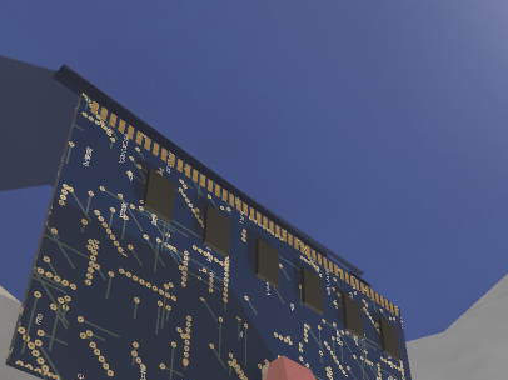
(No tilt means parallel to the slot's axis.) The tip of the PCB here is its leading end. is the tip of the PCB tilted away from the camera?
yes

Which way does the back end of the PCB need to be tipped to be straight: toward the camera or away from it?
The back end needs to be tipped away from the camera.

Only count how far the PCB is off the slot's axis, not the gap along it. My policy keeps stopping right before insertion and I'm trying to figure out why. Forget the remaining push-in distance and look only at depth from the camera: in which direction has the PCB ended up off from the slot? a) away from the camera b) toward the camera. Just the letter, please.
b

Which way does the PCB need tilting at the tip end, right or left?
Left

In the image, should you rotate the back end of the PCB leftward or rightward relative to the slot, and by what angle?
Rightward, 3°

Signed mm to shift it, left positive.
6 mm

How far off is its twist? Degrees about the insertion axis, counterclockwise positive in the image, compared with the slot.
+4

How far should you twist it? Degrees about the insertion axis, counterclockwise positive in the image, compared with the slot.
-4
